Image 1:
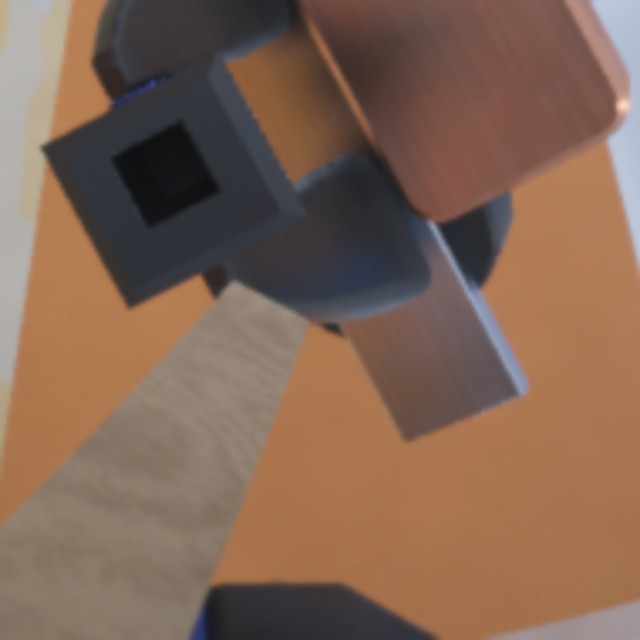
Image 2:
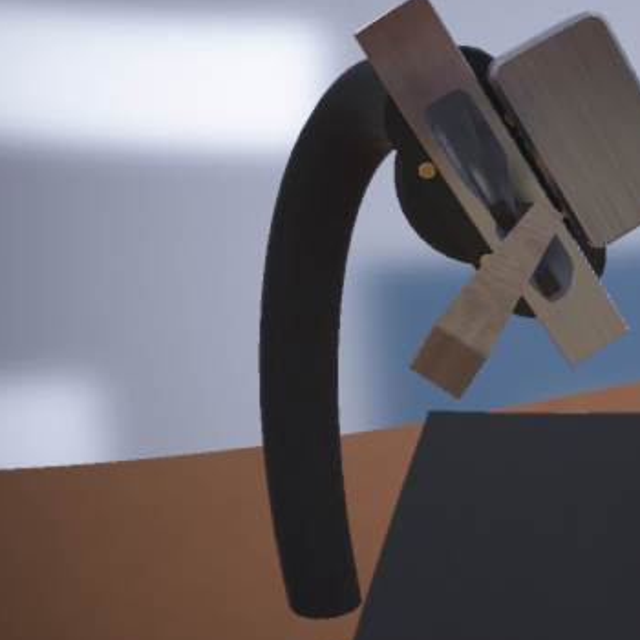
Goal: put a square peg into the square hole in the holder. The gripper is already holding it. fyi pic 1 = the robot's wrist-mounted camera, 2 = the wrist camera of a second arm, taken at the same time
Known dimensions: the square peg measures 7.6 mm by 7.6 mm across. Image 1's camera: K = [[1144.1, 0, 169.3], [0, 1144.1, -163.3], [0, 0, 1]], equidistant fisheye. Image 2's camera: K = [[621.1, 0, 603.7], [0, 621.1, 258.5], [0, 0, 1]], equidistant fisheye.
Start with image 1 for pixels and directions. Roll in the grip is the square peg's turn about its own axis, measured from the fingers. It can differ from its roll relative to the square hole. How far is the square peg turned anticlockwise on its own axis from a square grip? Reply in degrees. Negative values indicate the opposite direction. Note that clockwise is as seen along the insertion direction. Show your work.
Across its leading end, its midline runs from (213, 316) to (289, 356)
Square in the fingers, that would run from (208, 335) to (294, 337)
So it's rolled about 28° clockwise
Final answer: -28

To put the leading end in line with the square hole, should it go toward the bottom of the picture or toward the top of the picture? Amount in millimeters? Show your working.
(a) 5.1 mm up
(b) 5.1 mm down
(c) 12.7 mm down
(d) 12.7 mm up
Leading end at (251, 336), square hole at (164, 175)
Gap along the axis ≈ 21.0 mm
Pushed straight in, it lands at (249, 292)
Its miss has a component of 117.4 px toward the bottom of the picture
Scale that way ≈ 9.23 px/mm
Offset = 117.4 / 9.23 = 12.7 mm
Final answer: d

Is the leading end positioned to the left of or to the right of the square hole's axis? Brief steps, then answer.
Leading end at (251, 336), square hole at (164, 175)
Gap along the axis ≈ 21.0 mm
Pushed straight in, it lands at (249, 292)
Its miss has a component of 85.2 px to the right
Scale that way ≈ 9.51 px/mm
Offset = 85.2 / 9.51 = 9.0 mm
Final answer: Right

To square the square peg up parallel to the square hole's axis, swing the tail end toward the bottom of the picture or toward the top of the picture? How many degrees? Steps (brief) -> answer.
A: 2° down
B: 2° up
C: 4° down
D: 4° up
Leading end at (251, 336)
50 mm back along its center line: (125, 536)
If it were straight, that would be at (259, 572)
The difference has a component of 30.4 px toward the top of the picture
At about 18.79 px/mm, that's 30.4 / 18.79 = 1.6 mm
Its tail end leans asin(1.6 / 50) = 2° that way, so its leading end points toward the bottom of the picture
Final answer: A

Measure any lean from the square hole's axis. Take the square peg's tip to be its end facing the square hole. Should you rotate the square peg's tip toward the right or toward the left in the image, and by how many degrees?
Toward the left, 7°

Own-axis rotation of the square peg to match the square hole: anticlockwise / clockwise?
Clockwise

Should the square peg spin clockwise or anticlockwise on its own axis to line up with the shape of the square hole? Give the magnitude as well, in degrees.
Clockwise, 33°
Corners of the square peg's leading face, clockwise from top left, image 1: (233, 279), (310, 320), (268, 392), (192, 351)
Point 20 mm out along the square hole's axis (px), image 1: (149, 194)
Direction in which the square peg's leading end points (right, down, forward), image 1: [0.18, 0.23, 0.96]
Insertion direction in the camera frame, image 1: [0.06, 0.20, 0.98]
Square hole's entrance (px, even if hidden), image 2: (570, 494)
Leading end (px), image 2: (446, 363)
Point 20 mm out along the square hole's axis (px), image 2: (572, 381)
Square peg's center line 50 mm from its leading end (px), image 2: (519, 253)
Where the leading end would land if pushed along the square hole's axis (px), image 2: (406, 475)
